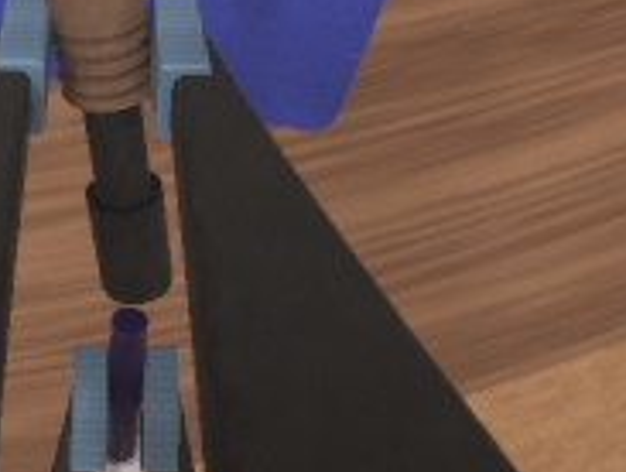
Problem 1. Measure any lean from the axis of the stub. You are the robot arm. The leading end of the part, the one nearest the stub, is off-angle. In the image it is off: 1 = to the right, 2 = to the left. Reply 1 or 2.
1
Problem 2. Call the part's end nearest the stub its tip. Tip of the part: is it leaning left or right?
Right.
